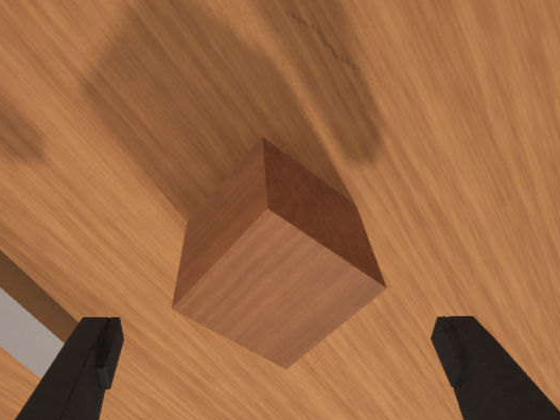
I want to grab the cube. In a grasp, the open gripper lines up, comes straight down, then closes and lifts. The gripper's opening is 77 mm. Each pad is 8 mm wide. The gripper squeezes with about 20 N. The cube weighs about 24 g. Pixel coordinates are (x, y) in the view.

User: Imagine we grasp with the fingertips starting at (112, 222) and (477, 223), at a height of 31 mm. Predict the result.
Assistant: It slips out as the fingers close.
